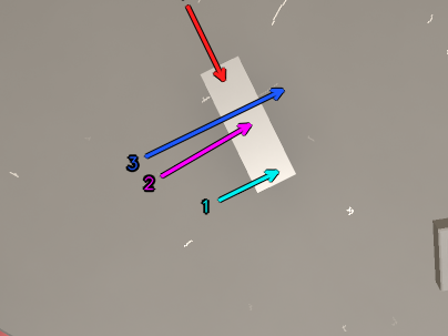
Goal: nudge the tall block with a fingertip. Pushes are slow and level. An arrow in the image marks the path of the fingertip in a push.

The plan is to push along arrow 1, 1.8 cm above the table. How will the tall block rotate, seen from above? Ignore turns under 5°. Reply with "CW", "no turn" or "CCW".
CCW

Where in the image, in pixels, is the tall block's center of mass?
(248, 127)

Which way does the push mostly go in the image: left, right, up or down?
right

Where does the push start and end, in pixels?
From (219, 199) to (276, 172)
